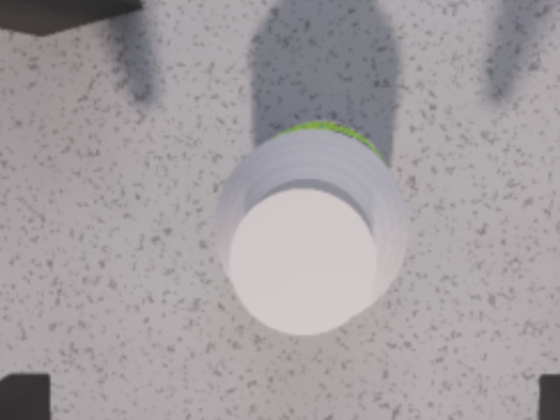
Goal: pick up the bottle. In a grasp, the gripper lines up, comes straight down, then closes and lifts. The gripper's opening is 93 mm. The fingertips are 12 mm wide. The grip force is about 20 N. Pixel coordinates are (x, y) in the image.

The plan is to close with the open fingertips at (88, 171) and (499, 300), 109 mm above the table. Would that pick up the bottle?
Yes.
